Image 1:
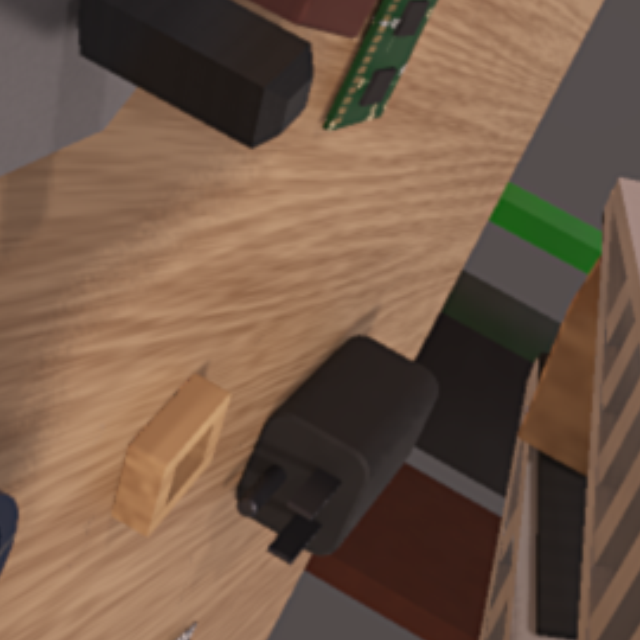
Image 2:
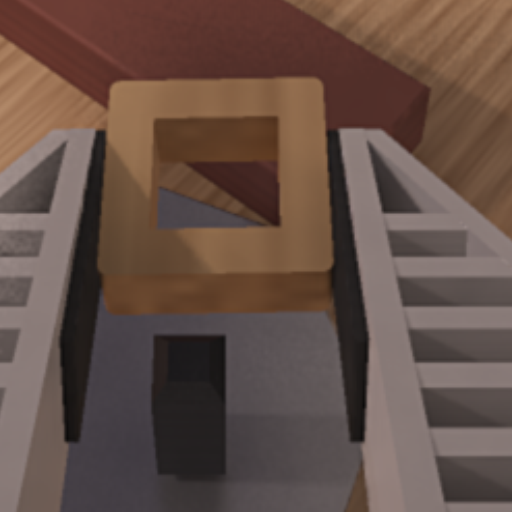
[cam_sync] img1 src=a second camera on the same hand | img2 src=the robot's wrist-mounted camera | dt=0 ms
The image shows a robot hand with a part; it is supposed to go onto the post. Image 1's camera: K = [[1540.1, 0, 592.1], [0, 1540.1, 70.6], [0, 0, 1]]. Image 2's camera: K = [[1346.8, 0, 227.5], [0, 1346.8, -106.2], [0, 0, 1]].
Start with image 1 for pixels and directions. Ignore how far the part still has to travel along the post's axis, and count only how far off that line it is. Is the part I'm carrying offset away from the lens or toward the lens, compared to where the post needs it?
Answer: It's offset away from the lens.
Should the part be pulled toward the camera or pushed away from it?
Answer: pulled
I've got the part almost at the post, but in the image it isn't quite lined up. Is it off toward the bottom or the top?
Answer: bottom
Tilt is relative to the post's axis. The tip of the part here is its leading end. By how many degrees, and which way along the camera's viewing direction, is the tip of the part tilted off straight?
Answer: 2° away from the camera
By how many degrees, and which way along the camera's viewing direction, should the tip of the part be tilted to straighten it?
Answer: 2° toward the camera
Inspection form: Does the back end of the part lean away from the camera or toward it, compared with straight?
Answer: The back end leans 2° toward the camera.
